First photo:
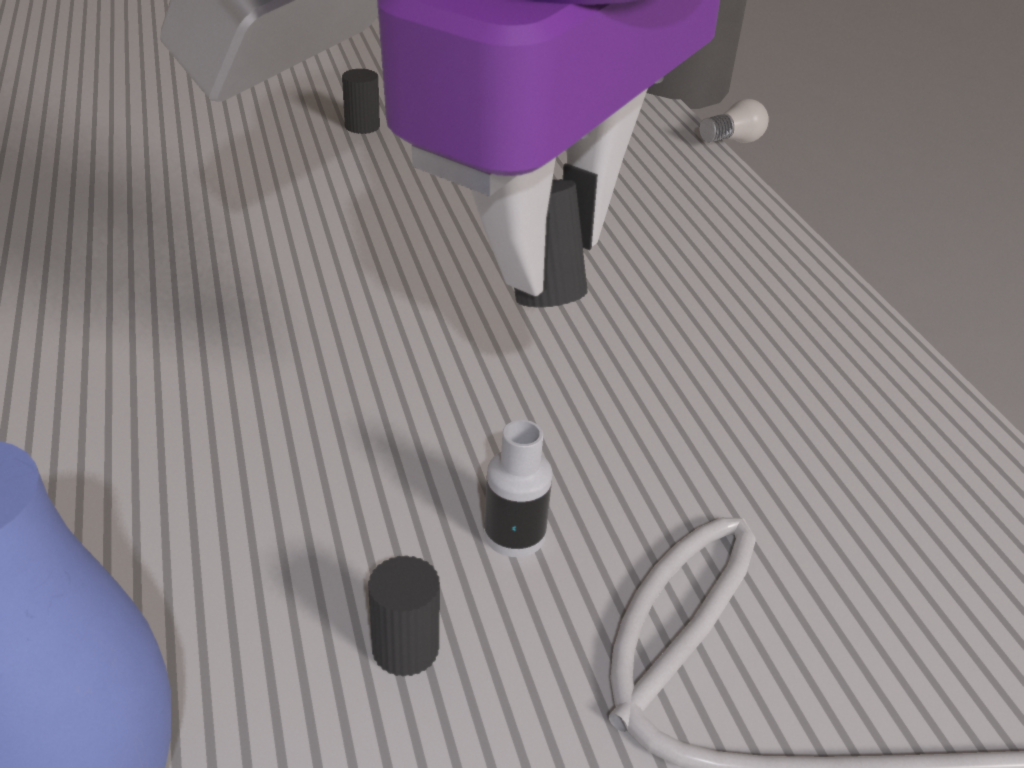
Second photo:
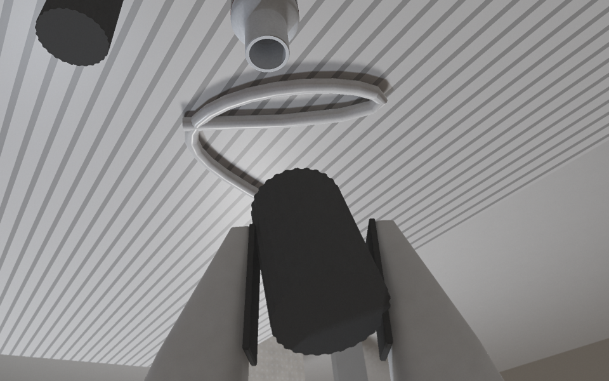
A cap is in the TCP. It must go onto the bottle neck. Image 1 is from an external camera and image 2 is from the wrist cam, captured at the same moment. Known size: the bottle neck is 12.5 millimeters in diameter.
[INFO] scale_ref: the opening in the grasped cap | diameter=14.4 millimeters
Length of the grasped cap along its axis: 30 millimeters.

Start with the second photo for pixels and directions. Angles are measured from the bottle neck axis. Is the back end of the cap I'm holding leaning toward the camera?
Yes.
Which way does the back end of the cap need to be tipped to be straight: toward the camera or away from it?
The back end needs to be tipped away from the camera.
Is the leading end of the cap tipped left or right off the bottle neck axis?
left
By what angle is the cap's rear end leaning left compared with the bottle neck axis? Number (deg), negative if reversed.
-7
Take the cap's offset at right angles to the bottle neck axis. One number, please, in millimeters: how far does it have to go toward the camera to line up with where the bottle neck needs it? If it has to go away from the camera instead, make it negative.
+3.1 mm
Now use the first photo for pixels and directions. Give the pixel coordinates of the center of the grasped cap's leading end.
(551, 295)
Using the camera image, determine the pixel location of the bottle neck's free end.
(523, 432)
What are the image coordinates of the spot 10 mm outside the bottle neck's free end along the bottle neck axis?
(525, 408)
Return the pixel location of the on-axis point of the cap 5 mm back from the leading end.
(549, 278)
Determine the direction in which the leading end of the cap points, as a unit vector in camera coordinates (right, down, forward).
[0.14, 0.91, 0.38]
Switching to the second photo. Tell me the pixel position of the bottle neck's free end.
(267, 54)
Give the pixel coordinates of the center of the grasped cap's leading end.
(296, 207)
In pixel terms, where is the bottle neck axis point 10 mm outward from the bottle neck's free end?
(269, 77)
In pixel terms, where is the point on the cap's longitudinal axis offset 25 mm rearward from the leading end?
(324, 293)
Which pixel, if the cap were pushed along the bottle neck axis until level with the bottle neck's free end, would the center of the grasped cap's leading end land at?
(282, 62)
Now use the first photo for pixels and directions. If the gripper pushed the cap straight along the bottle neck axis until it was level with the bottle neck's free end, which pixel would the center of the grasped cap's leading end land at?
(538, 430)
